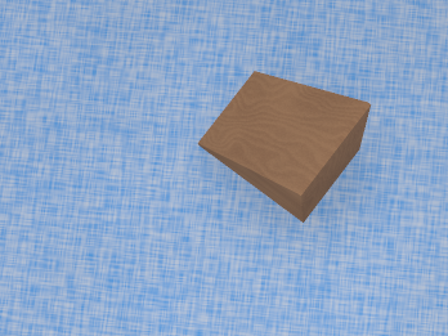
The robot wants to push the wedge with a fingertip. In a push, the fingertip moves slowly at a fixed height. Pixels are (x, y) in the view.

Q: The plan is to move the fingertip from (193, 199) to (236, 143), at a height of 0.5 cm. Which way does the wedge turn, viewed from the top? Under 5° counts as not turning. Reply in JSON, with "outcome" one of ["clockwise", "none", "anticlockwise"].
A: {"outcome": "clockwise"}
